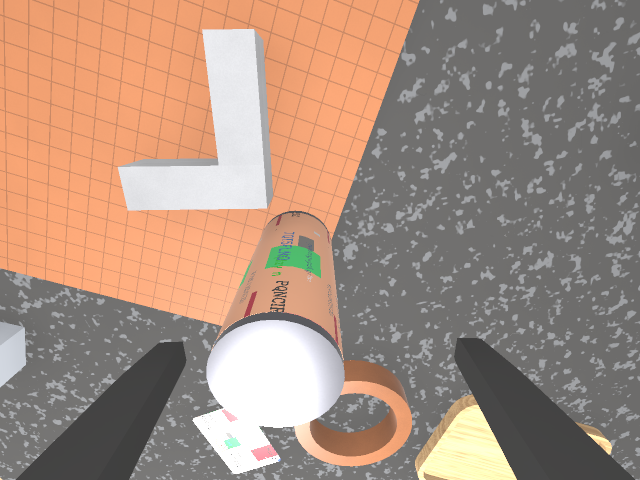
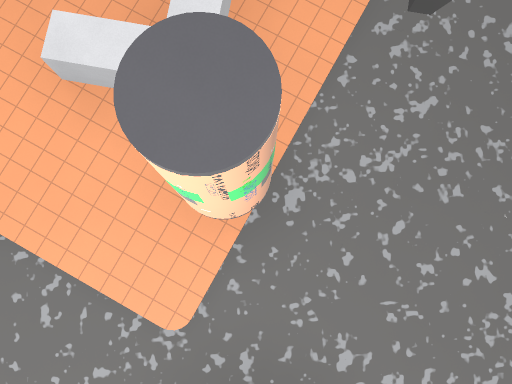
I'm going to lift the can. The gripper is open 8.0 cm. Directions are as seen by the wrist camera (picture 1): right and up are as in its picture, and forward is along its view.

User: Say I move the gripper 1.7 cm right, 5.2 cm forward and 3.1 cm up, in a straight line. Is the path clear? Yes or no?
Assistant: Yes

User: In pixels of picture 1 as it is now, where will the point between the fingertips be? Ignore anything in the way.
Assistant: (357, 243)

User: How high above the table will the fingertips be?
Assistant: 9.4 cm

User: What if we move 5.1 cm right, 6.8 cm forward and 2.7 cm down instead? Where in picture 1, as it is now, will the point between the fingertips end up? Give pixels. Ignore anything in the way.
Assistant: (423, 359)

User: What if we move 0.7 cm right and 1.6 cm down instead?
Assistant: (343, 404)

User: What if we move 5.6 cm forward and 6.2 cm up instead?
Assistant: (320, 176)

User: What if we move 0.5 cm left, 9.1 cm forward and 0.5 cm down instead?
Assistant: (310, 304)

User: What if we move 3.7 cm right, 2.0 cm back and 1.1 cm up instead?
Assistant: (475, 332)

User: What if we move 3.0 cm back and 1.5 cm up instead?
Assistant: (320, 322)

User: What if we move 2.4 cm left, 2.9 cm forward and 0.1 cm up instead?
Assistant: (257, 321)

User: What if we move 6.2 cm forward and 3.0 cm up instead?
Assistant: (320, 245)
